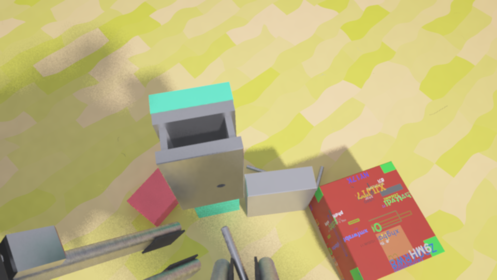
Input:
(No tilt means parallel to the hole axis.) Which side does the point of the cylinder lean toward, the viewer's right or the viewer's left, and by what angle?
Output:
The viewer's left, 10.5°

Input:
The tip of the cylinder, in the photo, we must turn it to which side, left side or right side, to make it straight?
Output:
right

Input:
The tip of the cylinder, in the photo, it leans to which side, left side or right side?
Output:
left

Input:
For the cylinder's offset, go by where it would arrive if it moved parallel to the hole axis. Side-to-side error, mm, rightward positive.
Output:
-2.2 mm

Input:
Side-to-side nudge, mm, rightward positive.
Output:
2.2 mm
